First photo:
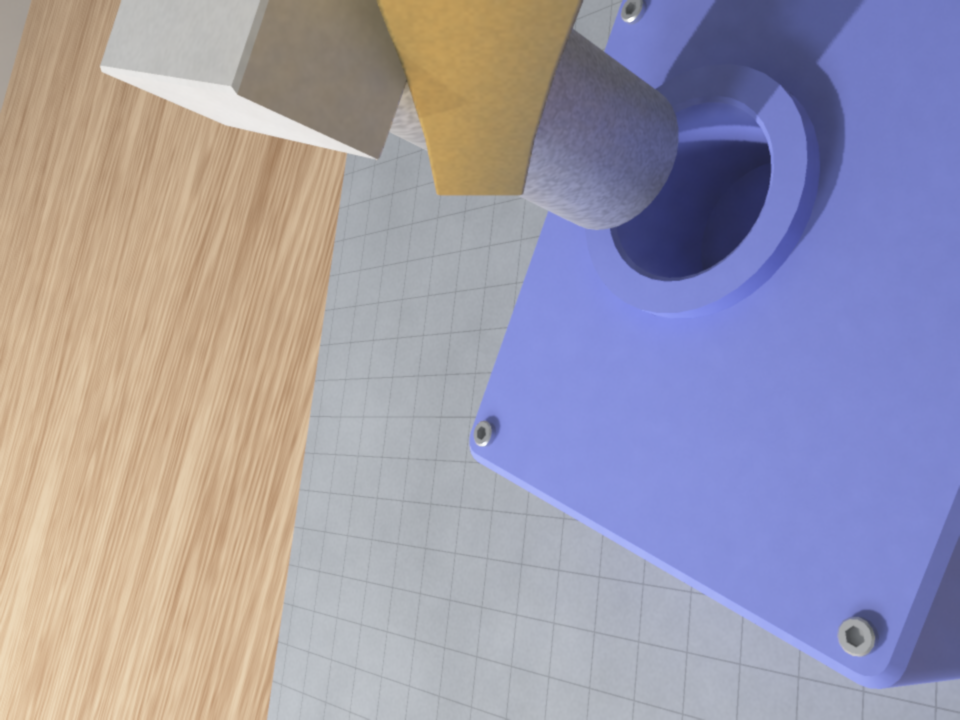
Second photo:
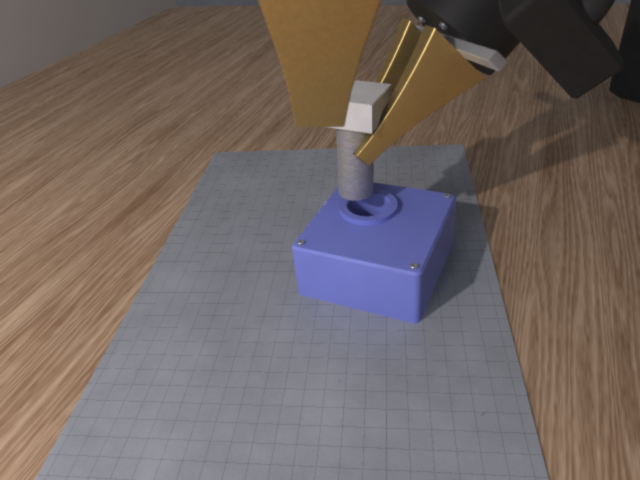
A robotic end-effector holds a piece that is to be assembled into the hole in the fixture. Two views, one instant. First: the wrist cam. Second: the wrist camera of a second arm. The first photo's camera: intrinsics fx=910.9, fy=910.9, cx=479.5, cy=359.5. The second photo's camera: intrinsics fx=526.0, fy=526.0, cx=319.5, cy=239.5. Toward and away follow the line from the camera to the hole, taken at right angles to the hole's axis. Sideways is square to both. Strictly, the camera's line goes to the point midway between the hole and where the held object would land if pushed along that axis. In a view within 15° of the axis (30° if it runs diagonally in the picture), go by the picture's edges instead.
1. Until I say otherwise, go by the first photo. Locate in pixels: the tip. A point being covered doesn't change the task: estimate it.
[613, 157]
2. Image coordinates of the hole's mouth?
[684, 188]
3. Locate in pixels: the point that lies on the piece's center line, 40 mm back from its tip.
[415, 37]
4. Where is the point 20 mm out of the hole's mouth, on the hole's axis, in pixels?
[600, 140]
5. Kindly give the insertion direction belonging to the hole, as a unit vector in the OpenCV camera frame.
[0.71, 0.19, 0.67]
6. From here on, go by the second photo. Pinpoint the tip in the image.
[355, 191]
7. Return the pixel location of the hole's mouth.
[368, 204]
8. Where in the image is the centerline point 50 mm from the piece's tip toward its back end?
[354, 119]
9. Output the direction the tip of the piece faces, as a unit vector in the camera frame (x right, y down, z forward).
[0.05, 0.80, 0.59]
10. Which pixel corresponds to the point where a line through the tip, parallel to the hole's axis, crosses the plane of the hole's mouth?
[356, 201]
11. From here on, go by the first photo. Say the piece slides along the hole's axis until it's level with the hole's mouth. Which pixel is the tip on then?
[643, 173]
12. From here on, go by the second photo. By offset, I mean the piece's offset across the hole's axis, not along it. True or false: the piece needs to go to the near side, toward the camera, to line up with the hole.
True
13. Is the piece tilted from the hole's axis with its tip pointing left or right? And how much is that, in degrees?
Left, 2 deg
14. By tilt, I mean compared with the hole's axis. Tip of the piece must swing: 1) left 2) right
2
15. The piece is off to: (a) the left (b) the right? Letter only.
a
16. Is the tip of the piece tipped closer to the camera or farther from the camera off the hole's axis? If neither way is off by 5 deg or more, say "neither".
neither
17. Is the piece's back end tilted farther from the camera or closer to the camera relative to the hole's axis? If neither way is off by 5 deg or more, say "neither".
neither
